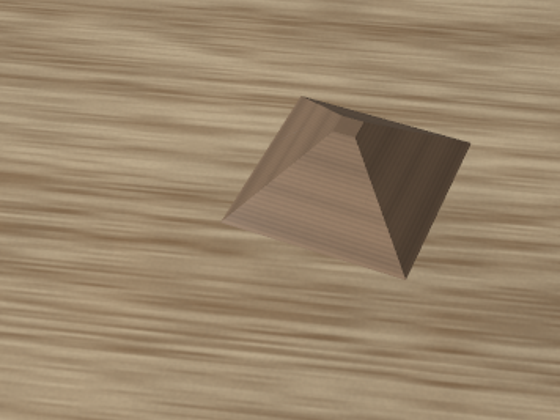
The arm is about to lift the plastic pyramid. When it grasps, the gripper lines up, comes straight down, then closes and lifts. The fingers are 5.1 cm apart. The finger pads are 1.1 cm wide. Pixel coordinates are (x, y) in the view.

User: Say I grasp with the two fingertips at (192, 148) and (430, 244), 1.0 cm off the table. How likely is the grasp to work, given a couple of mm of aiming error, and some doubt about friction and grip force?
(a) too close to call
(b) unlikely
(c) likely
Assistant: b
